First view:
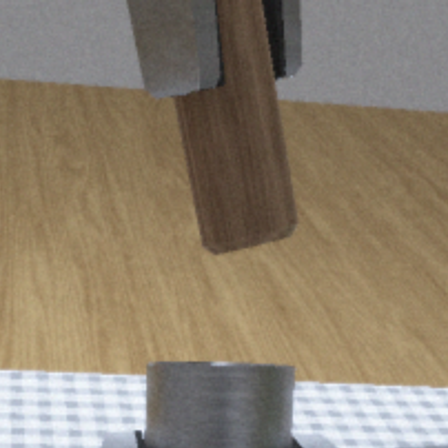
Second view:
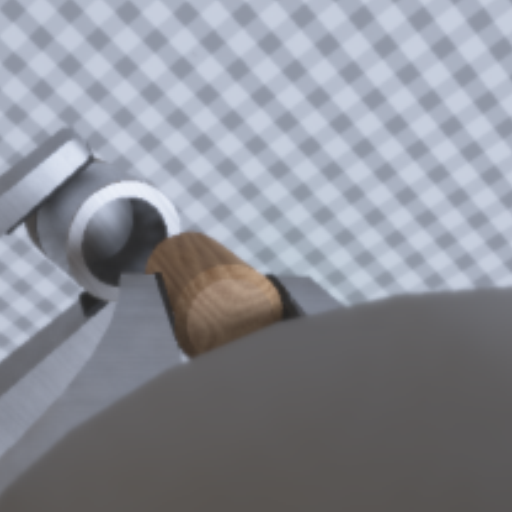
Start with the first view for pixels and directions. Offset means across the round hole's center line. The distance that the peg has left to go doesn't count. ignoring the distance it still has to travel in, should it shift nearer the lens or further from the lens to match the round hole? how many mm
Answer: nearer the lens, 3 mm
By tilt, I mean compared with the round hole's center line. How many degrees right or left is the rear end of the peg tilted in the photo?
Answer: 13.5° left.
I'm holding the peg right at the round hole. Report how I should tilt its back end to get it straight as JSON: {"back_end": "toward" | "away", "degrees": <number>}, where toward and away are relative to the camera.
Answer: {"back_end": "away", "degrees": 9.3}
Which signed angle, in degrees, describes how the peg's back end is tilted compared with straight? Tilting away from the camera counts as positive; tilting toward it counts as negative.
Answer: -9.3°
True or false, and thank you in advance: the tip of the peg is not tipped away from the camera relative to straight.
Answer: False
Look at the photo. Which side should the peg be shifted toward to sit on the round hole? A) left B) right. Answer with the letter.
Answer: A
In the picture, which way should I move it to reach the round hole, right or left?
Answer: left
